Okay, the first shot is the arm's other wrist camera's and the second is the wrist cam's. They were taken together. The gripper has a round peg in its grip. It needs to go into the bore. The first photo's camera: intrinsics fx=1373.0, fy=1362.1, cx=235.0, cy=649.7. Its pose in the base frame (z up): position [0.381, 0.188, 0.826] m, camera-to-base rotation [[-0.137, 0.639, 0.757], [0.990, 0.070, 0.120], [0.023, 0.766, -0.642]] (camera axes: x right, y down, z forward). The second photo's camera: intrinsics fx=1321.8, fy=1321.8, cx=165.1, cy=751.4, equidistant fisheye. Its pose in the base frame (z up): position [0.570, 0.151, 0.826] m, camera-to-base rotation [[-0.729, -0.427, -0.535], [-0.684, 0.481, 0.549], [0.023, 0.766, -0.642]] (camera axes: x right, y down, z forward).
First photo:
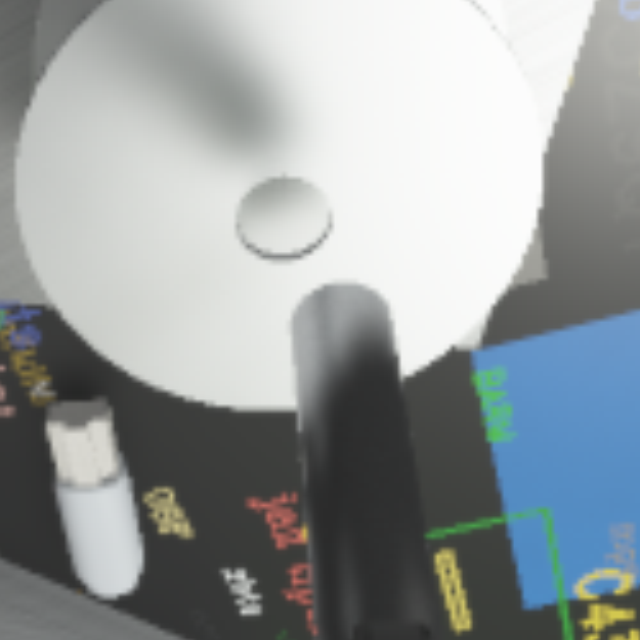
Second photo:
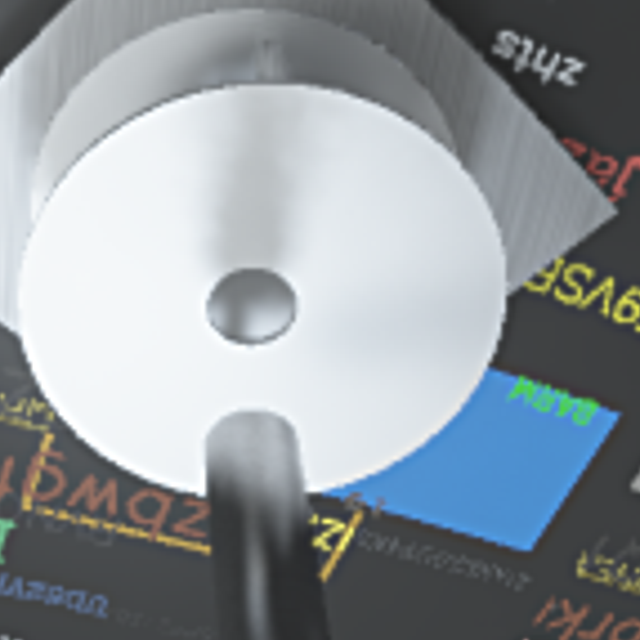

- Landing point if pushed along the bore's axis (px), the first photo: (327, 207)
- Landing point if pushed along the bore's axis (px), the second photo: (238, 341)
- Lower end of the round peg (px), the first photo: (341, 324)
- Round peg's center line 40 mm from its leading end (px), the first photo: (368, 549)
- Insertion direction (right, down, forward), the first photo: [-0.02, -0.77, 0.64]

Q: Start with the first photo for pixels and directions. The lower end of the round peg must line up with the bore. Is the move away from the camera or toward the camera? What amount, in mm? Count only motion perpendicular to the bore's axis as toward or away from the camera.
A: Away, 1 mm
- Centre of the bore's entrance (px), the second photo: (252, 307)
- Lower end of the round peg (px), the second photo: (251, 447)
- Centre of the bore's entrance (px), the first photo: (283, 220)

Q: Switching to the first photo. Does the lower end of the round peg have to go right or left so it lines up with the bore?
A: Left

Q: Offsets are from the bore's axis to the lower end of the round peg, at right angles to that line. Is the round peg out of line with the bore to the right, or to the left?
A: right
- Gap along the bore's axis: 27 mm
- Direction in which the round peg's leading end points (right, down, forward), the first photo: [-0.02, -0.77, 0.64]

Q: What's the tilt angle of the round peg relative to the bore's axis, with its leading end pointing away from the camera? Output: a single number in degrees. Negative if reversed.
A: 0.0
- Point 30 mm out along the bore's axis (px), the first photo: (294, 352)
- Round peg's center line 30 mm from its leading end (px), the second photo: (269, 599)
